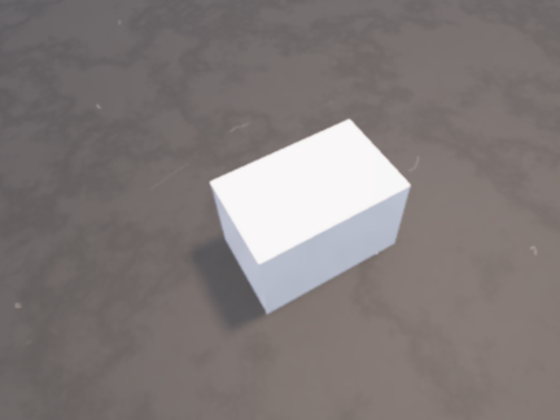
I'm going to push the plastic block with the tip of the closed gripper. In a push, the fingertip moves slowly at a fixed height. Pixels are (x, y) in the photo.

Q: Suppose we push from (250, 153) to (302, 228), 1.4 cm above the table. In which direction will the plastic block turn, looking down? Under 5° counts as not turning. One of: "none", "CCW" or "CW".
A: CCW
